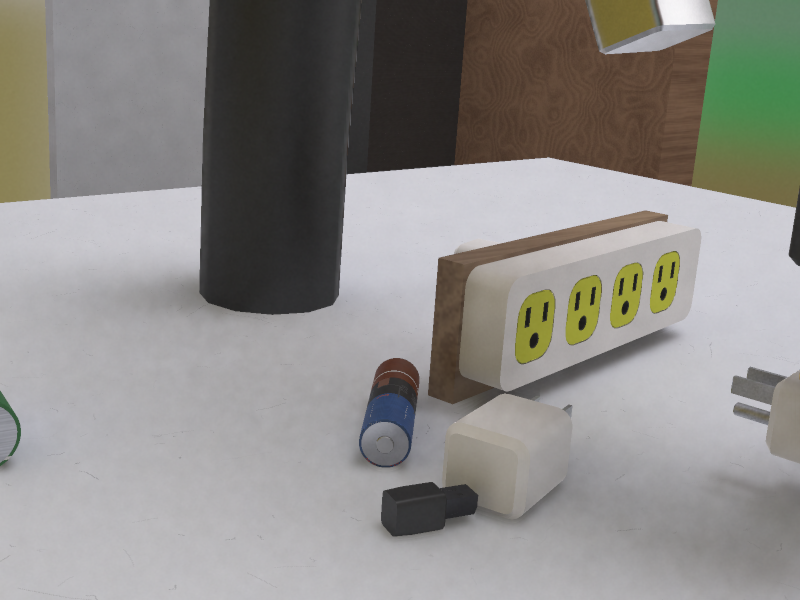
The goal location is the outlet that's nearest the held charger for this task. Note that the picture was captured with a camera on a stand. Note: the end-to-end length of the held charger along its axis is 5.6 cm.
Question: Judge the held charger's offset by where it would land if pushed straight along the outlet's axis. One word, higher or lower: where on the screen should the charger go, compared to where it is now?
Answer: higher

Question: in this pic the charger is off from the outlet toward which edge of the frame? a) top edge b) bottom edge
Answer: b
